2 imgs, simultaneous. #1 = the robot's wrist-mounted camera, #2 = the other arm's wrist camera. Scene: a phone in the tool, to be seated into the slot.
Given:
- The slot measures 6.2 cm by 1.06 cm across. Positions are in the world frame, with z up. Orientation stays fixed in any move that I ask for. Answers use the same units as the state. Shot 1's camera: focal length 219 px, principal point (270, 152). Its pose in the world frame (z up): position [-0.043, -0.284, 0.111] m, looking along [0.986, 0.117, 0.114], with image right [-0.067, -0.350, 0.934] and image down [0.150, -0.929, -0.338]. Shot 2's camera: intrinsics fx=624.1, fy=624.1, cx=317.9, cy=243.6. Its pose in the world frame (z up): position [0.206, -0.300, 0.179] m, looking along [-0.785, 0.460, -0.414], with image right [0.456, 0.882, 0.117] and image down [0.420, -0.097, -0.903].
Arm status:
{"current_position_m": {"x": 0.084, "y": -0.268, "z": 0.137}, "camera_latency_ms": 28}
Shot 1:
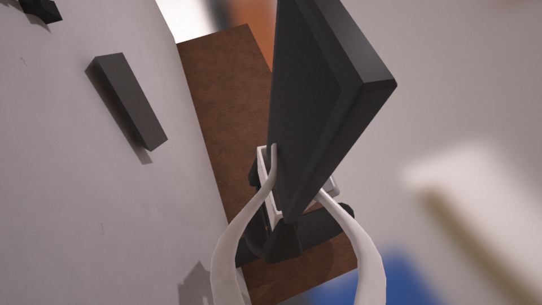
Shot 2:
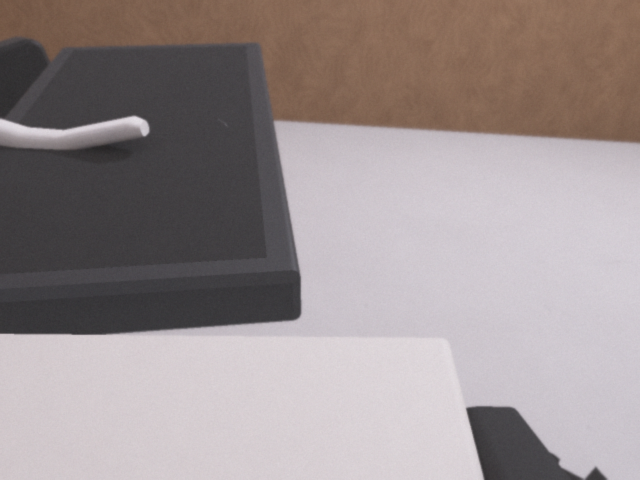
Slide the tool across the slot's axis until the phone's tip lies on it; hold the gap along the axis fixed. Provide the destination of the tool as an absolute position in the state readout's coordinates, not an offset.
{"x": 0.091, "y": -0.255, "z": 0.138}
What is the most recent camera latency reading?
28 ms
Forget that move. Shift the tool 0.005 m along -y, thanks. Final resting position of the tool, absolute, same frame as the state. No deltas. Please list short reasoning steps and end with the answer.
Now at {"x": 0.084, "y": -0.268, "z": 0.137}
Move by {"x": 0.000, "y": -0.005, "z": 0.000}
x: 0.084 + 0.000 = 0.084
y: -0.268 - 0.005 = -0.273
z: 0.137 + 0.000 = 0.137
Answer: {"x": 0.084, "y": -0.273, "z": 0.137}
